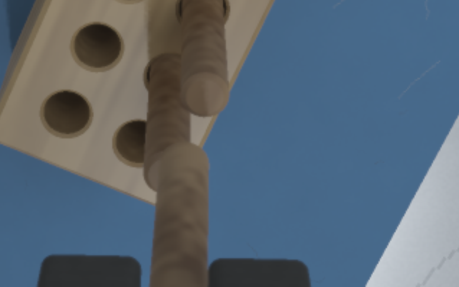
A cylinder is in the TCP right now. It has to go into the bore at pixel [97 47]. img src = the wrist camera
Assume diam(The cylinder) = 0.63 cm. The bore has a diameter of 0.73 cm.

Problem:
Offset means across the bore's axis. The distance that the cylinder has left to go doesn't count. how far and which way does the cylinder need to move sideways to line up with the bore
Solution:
13.4 mm left
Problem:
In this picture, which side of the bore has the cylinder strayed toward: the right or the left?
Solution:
It has strayed toward the right.
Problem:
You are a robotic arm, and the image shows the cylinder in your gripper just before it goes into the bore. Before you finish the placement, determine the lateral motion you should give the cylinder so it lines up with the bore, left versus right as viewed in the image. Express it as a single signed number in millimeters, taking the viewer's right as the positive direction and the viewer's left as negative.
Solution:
-13.4 mm
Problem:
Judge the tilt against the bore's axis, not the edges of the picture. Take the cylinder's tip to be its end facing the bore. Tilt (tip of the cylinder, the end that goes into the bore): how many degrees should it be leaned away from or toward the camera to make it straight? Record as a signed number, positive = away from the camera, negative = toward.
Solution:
3.1°
